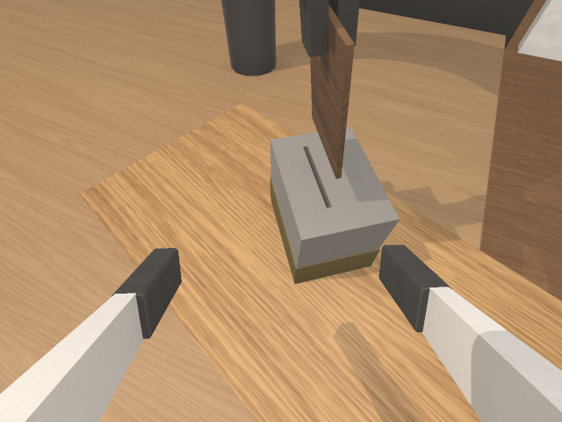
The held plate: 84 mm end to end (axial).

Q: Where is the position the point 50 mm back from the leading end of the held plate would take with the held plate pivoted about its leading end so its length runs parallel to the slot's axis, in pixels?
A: [338, 79]

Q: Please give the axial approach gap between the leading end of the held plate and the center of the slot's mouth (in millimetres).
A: 27.6 mm

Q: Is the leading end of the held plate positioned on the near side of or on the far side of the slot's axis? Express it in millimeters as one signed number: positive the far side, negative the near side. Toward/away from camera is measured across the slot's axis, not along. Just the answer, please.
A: 3.9

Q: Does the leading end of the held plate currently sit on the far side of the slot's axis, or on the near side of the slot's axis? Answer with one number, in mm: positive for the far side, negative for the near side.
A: 3.9

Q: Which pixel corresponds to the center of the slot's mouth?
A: [316, 174]

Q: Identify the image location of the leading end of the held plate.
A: [325, 145]

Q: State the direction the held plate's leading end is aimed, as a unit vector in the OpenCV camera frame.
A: [0.11, 0.53, 0.84]

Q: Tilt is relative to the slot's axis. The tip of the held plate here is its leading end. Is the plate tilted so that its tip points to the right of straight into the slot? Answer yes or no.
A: yes

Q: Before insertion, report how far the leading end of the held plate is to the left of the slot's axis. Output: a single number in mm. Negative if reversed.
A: -2.3

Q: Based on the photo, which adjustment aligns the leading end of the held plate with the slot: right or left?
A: Left

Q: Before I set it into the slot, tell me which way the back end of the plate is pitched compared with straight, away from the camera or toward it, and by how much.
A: Toward the camera by 1.7°

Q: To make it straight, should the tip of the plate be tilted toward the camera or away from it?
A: The tip should be tilted 1.7° toward the camera.

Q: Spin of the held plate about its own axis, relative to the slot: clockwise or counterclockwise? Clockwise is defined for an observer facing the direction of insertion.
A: Clockwise

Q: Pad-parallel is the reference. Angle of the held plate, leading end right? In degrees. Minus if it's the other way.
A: -1.1

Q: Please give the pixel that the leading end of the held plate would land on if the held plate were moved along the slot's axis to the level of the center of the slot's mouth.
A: [320, 171]
